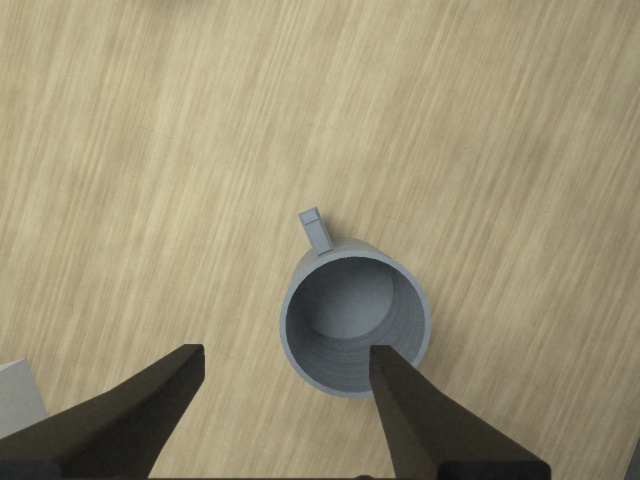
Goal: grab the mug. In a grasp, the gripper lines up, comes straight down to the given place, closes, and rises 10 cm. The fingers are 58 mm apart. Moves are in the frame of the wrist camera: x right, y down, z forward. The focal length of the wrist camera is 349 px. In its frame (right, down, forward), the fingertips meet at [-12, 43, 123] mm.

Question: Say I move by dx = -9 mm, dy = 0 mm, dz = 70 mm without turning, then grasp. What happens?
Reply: The fingers miss it, and close on air.

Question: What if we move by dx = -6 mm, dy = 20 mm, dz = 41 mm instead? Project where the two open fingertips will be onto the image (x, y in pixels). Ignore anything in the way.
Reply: [219, 374] and [343, 375]

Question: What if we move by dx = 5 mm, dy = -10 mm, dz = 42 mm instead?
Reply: [244, 308] and [366, 309]

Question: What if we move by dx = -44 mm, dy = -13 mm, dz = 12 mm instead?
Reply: [101, 317] and [252, 318]

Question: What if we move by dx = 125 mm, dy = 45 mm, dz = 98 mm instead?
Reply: [453, 378] and [544, 378]
